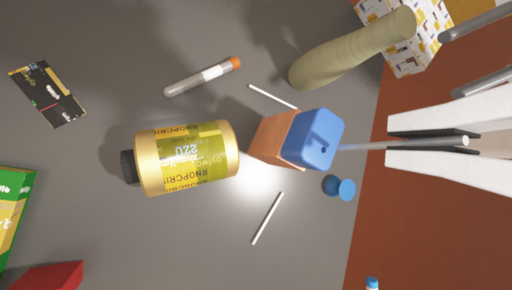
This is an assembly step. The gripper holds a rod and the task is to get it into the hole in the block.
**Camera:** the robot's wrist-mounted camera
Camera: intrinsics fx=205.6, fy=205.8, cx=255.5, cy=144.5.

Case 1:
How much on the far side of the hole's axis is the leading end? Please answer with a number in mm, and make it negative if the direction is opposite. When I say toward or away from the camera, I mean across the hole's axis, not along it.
7.3

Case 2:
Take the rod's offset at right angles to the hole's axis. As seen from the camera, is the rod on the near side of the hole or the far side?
far

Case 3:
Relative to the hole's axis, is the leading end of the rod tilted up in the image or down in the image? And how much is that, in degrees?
down, 3°

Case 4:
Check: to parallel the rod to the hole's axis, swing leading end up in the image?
yes

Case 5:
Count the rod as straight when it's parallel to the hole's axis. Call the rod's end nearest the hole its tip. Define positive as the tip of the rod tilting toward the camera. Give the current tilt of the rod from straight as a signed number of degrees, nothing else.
-2
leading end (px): (340, 148)
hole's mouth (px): (323, 149)
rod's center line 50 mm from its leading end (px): (412, 143)
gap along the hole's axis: 9.3 mm
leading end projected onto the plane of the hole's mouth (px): (331, 147)
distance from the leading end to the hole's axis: 7.6 mm
